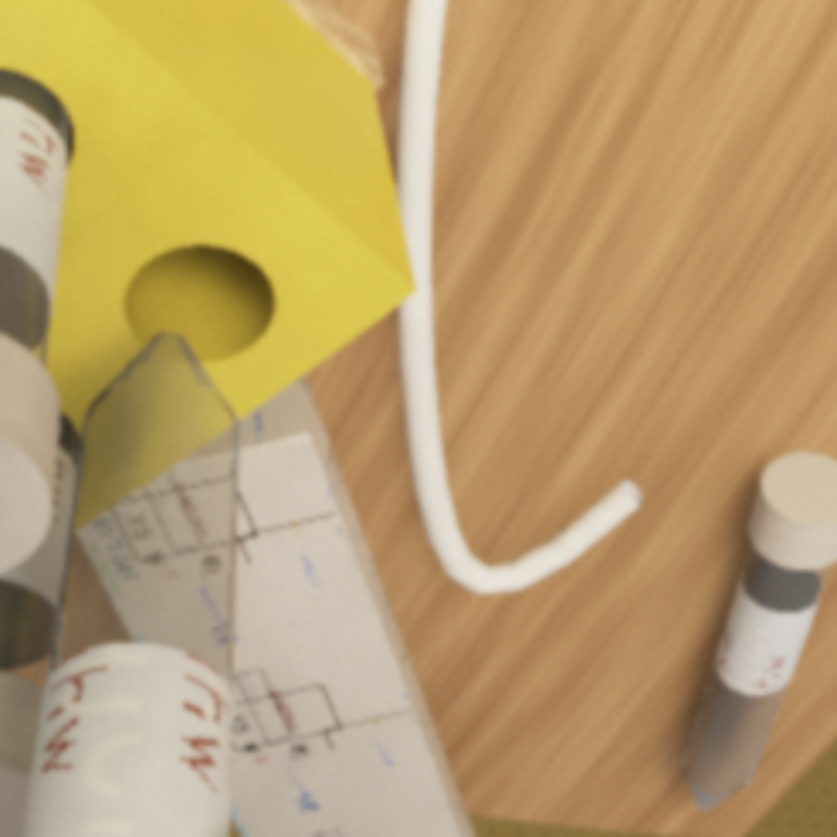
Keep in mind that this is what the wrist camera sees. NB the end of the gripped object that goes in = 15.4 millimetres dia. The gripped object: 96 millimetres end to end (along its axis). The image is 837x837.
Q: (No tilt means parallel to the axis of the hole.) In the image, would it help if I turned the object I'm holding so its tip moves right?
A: No
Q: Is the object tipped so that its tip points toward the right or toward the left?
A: Its tip points toward the right.
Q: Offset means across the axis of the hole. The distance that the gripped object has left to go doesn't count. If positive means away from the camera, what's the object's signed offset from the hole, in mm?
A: -2 mm
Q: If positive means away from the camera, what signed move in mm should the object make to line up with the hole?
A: +2 mm
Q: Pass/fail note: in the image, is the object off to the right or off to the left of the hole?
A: Off to the left
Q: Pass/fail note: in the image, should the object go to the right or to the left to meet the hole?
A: To the right
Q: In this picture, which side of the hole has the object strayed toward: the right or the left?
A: It has strayed toward the left.
